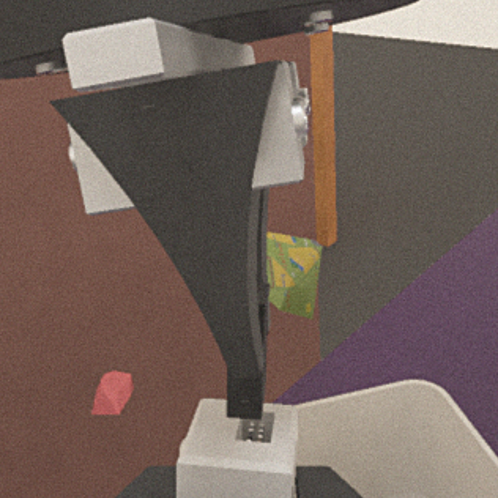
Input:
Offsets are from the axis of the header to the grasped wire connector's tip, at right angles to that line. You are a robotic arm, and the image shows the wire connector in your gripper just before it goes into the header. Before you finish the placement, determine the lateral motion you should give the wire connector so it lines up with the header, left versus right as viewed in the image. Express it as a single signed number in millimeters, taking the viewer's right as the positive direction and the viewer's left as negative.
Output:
+1.9 mm
